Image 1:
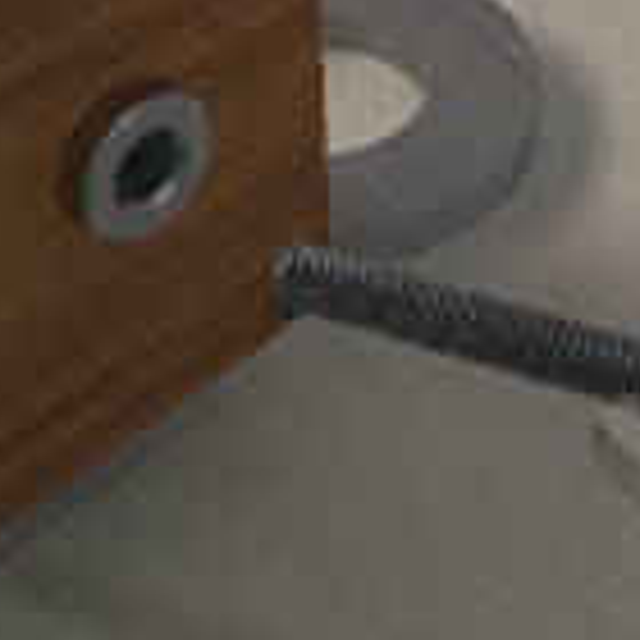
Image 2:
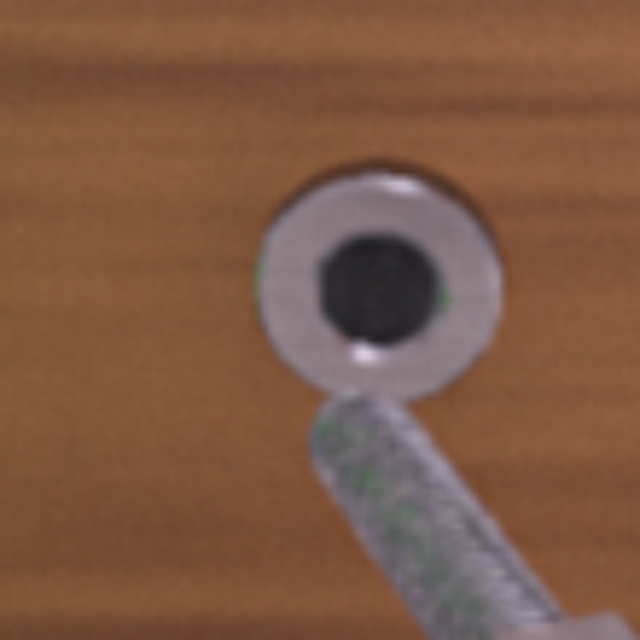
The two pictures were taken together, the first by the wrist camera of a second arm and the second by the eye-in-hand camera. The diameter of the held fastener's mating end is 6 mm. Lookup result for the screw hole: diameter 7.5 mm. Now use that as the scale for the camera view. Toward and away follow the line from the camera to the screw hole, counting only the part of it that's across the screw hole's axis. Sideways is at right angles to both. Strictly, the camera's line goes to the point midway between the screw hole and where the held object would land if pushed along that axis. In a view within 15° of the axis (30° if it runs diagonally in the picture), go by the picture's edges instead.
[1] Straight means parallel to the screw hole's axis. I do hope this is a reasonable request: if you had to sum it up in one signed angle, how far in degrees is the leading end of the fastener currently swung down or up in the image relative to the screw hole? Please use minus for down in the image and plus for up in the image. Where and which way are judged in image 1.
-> -17°
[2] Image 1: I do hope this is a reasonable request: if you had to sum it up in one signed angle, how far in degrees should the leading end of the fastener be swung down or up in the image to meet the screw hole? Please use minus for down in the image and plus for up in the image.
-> +17°
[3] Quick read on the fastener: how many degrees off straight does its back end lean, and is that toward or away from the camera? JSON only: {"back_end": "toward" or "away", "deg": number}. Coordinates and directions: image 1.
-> {"back_end": "away", "deg": 10}
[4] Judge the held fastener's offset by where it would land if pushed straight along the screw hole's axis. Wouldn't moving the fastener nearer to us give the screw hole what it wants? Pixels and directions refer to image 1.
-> Yes
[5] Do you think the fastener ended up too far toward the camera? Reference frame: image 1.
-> No
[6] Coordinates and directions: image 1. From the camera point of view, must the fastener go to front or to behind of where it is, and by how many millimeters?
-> To front, 0.7 mm
